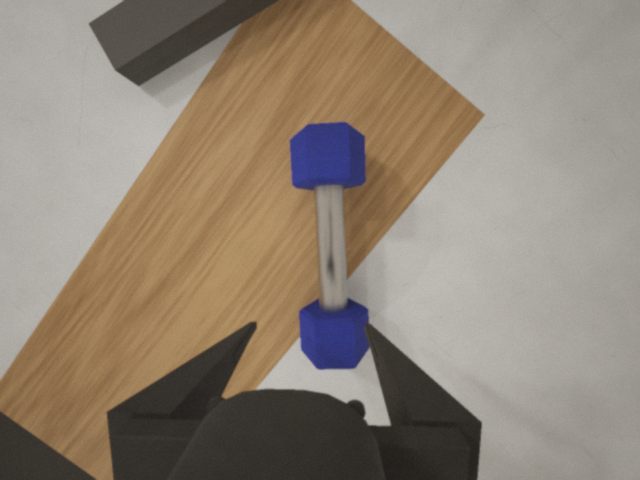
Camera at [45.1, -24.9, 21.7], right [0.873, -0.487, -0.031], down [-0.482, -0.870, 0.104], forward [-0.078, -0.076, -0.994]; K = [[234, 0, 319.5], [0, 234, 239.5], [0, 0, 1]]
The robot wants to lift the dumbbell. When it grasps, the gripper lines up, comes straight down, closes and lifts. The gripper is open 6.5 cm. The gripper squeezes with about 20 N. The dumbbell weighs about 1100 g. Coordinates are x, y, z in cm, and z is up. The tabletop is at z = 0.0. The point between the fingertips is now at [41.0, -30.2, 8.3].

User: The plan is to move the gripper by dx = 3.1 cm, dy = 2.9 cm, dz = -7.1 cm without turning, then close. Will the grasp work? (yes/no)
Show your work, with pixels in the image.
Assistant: Open fingertips: [293, 244] and [367, 244]
Their height above the table: 1.1 cm
Way in: clear.
The fingers overlap it by 2.6 cm from their tips.
Width at the pads: 2.3 cm
Once gripped, the pads press on it head-on.
Weight: about 1100 g
Center of mass: [331, 248], 0.2 cm horizontally from the middle of where it's gripped
The pads can hold that.
Answer: yes
